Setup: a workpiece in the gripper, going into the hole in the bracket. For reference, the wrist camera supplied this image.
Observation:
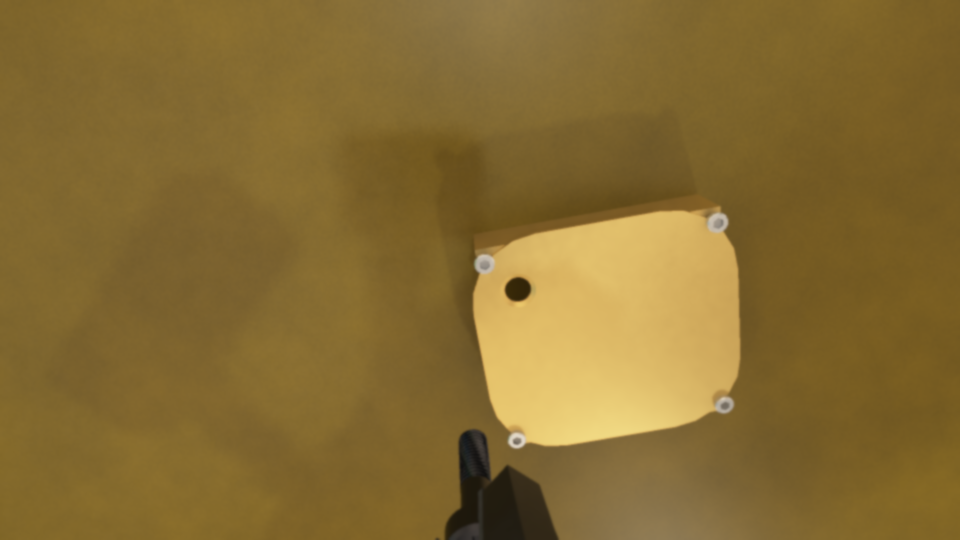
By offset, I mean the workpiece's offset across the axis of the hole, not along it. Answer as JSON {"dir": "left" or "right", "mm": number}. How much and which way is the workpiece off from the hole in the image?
{"dir": "left", "mm": 15.2}
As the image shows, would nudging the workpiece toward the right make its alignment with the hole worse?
No
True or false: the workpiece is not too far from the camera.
False
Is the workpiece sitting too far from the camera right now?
Yes
